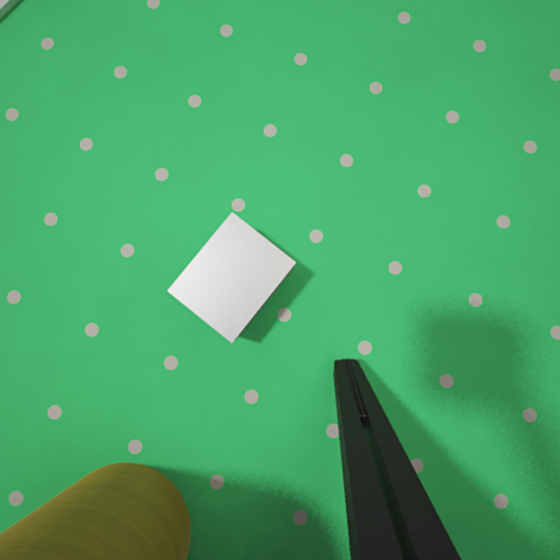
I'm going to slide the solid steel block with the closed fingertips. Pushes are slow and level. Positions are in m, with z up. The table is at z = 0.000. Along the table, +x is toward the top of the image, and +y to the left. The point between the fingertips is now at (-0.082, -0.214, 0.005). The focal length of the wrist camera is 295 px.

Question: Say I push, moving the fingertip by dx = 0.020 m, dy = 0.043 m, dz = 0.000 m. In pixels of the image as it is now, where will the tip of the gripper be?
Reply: (234, 313)

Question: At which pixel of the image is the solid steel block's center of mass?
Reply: (235, 278)

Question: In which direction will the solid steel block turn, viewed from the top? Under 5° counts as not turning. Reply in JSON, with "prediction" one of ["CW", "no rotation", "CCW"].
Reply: {"prediction": "CW"}
